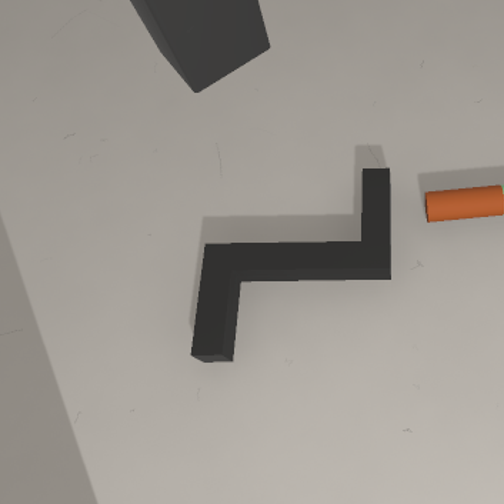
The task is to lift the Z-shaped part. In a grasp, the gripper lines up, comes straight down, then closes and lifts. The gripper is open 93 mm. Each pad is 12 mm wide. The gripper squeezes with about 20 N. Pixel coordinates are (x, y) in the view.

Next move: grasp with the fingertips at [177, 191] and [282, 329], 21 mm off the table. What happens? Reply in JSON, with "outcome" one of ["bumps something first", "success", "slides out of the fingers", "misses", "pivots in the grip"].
{"outcome": "misses"}
